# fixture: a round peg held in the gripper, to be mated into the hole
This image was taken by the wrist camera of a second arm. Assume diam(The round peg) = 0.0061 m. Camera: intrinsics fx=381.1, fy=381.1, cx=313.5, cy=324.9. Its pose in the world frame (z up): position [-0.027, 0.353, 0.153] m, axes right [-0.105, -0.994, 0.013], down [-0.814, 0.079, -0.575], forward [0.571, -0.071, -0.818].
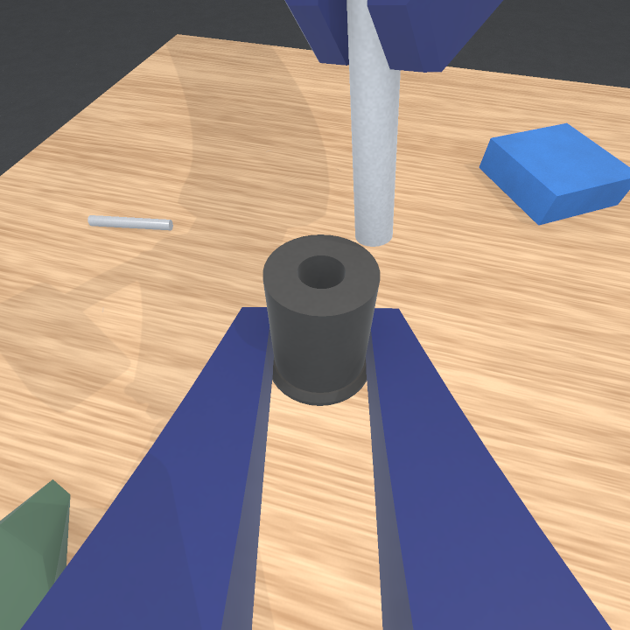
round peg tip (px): (373, 235)
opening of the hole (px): (321, 271)
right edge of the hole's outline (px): (345, 273)
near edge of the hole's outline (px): (318, 288)
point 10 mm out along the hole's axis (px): (322, 216)

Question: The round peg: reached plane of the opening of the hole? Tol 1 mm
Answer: yes
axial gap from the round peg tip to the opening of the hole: 0.6 mm
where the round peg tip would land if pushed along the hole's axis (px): (373, 238)

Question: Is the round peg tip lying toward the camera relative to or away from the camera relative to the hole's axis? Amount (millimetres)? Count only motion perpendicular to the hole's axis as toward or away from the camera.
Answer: away, 9.0 mm

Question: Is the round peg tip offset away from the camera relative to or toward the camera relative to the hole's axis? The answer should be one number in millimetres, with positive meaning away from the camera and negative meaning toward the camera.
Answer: 9.0

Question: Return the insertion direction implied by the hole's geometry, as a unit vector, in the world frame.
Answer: [-0.06, 0.00, -1.00]

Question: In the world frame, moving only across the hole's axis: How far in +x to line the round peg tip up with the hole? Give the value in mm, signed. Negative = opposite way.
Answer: -7.1

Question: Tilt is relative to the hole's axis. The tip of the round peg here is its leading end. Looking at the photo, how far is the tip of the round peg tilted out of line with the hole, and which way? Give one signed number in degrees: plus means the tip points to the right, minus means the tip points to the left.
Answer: 7°

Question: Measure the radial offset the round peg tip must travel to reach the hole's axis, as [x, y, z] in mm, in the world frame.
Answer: [-7.1, 9.6, 0.4]

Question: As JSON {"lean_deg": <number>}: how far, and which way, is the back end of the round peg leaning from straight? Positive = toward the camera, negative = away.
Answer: {"lean_deg": -3}

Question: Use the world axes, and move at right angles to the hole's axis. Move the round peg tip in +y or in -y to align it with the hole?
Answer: +y
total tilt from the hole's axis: 8°
